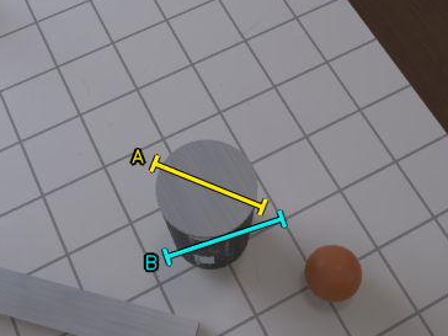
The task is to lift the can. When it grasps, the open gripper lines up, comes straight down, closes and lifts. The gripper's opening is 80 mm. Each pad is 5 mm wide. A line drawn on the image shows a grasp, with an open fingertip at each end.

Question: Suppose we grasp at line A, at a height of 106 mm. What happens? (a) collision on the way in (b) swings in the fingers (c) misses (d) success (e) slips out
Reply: d
